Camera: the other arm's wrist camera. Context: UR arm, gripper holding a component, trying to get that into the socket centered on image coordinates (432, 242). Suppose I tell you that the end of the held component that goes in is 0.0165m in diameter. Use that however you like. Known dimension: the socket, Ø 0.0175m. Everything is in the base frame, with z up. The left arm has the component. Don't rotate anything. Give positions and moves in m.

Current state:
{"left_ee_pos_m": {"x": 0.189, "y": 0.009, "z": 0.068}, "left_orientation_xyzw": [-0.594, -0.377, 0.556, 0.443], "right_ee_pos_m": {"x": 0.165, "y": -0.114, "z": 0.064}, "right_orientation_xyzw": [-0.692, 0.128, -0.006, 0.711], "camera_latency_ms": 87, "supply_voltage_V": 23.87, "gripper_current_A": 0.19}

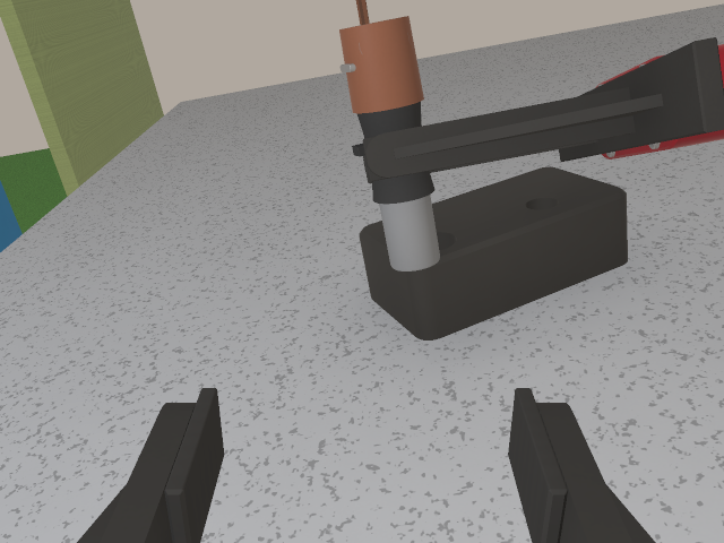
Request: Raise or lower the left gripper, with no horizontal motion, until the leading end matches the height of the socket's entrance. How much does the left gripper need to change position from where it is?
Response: {"x": 0.000, "y": 0.000, "z": -0.003}
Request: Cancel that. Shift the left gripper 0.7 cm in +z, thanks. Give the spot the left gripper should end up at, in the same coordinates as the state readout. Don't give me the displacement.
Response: {"x": 0.189, "y": 0.009, "z": 0.075}
